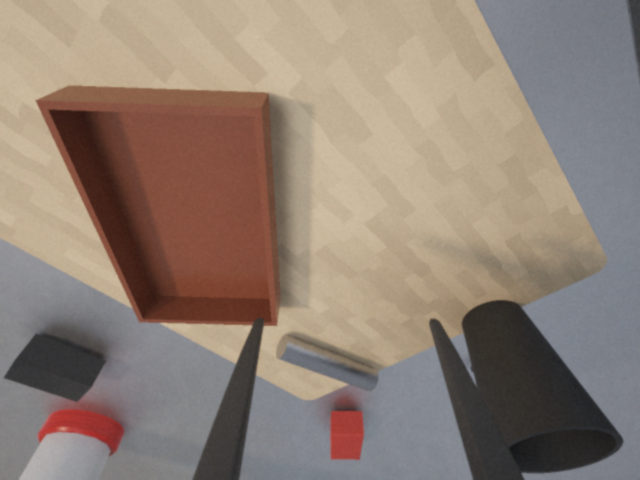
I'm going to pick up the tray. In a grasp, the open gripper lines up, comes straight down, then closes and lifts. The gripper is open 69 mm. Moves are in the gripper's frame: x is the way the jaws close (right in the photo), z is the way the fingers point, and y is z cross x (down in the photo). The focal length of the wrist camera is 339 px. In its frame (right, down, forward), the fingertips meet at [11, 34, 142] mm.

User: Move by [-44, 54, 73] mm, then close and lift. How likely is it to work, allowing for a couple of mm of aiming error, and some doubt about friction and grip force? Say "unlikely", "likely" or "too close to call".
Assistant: too close to call
